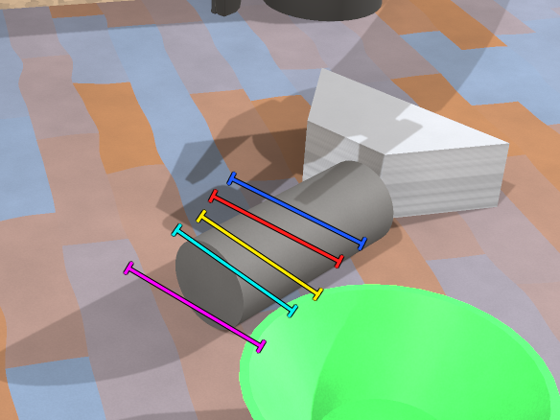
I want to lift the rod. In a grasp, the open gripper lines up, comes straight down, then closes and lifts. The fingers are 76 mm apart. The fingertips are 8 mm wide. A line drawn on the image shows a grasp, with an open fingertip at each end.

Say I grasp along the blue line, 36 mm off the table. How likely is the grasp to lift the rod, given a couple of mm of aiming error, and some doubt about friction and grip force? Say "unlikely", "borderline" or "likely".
unlikely
